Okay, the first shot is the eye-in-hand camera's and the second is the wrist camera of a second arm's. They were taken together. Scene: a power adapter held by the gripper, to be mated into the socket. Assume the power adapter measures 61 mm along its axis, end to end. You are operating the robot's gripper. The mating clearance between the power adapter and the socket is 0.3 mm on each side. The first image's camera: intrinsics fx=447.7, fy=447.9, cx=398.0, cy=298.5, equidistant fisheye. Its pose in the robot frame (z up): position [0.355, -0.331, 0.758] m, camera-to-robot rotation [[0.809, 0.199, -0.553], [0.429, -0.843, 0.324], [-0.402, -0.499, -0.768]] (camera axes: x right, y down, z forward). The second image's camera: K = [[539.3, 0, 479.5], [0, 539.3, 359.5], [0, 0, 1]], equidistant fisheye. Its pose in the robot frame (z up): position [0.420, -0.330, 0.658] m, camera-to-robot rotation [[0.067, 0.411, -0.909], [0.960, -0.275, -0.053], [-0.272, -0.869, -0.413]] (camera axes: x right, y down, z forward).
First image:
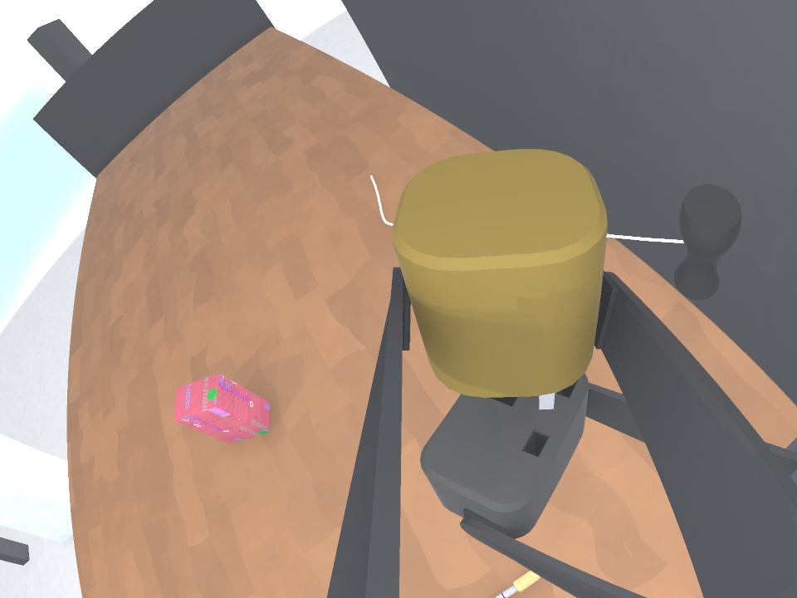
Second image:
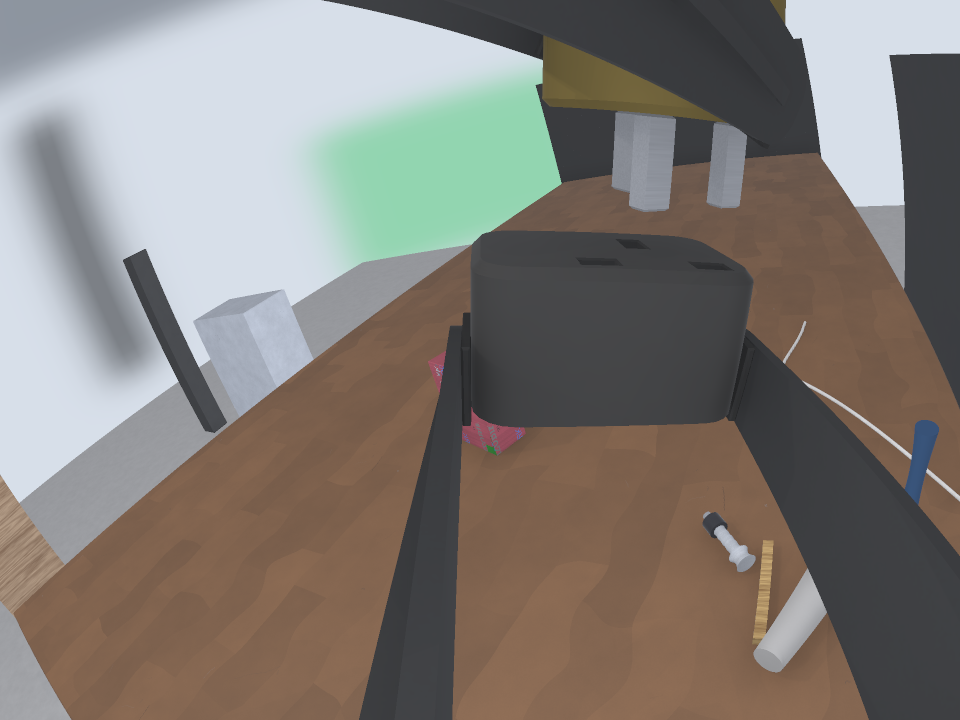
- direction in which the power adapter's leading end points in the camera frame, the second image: [0.00, 0.89, 0.46]
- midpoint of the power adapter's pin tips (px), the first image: [512, 370]
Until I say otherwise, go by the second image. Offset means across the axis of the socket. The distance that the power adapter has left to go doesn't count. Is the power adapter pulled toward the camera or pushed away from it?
pushed
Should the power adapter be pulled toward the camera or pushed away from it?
pulled
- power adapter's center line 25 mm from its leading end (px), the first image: [508, 313]
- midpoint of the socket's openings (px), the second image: [642, 251]
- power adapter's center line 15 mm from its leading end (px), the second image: [660, 126]
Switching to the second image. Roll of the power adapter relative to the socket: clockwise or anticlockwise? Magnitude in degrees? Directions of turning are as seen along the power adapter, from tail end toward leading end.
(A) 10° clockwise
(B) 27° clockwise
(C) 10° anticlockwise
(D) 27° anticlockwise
D
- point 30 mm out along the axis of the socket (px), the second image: [651, 101]
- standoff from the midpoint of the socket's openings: 10 mm
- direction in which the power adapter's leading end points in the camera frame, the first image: [0.23, 0.70, 0.68]
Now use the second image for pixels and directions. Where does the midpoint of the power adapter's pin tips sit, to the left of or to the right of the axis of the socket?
right
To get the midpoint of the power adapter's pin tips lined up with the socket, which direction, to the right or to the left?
left
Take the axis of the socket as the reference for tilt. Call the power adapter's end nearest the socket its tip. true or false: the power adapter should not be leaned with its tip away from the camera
true
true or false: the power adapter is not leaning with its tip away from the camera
false
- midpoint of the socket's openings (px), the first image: [524, 403]
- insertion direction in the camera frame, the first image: [0.27, 0.71, 0.65]
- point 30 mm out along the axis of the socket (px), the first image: [517, 340]
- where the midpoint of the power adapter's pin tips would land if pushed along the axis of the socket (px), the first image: [515, 390]
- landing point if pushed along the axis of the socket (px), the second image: [650, 247]
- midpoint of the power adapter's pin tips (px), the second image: [654, 198]
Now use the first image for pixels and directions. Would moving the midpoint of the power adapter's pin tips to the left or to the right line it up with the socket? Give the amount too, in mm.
right, 2 mm
